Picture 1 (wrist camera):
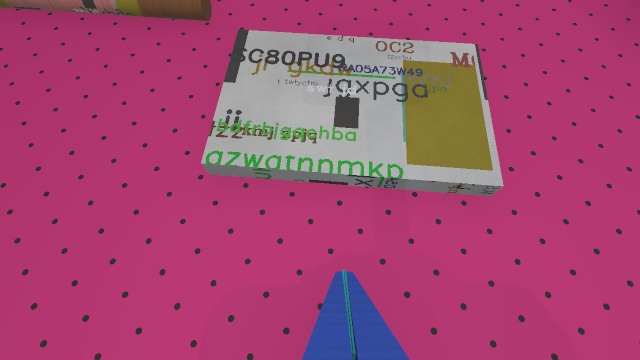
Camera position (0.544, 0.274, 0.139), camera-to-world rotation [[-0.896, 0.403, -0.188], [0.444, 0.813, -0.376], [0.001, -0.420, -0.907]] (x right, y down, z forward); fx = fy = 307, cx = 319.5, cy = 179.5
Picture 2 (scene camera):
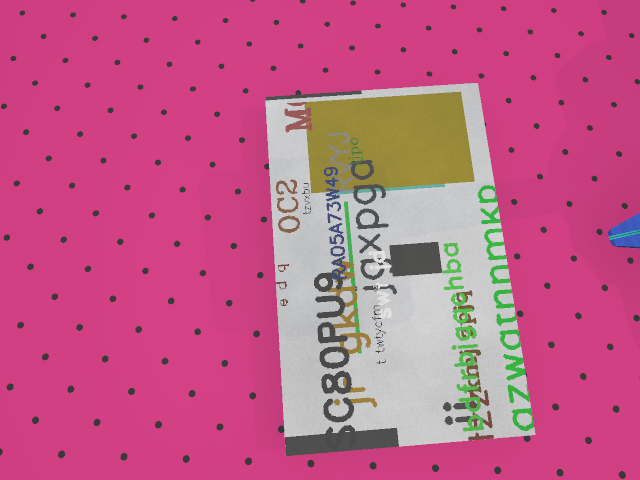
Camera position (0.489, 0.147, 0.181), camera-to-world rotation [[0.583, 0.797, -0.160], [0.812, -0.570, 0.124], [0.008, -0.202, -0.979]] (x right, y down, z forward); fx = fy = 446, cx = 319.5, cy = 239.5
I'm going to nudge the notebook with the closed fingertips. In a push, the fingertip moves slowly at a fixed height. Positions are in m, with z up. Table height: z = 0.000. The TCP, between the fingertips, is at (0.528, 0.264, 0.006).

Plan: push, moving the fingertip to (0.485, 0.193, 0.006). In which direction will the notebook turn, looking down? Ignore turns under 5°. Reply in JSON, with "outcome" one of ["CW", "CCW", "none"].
{"outcome": "none"}

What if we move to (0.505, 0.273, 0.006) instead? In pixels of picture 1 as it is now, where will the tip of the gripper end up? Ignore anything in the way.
(402, 274)

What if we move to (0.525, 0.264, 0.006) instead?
(348, 276)

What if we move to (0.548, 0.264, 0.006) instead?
(298, 303)
